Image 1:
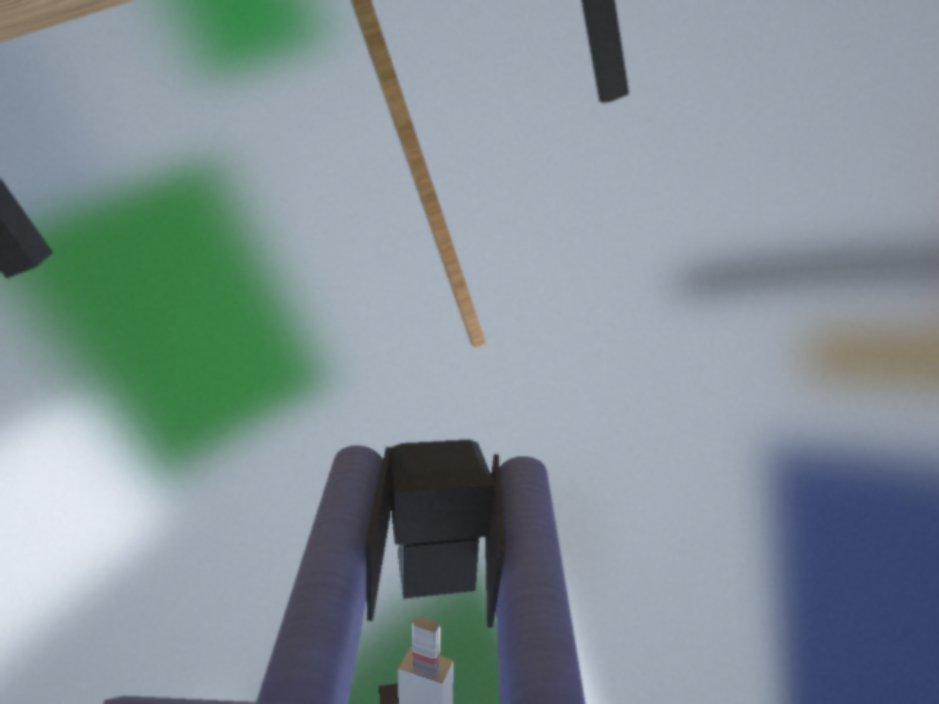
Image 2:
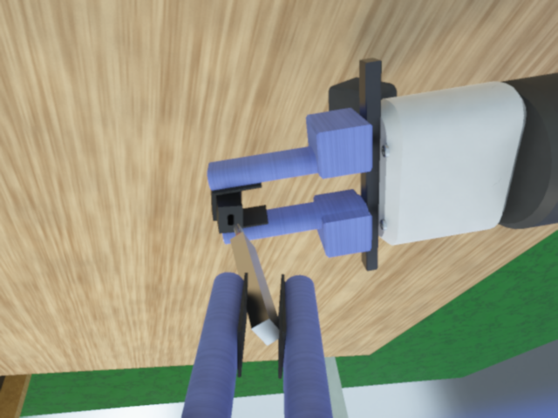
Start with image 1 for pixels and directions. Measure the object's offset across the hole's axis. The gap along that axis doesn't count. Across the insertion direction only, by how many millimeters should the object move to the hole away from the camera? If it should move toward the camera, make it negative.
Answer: +2 mm
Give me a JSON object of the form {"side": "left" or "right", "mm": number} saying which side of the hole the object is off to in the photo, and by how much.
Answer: {"side": "left", "mm": 1}
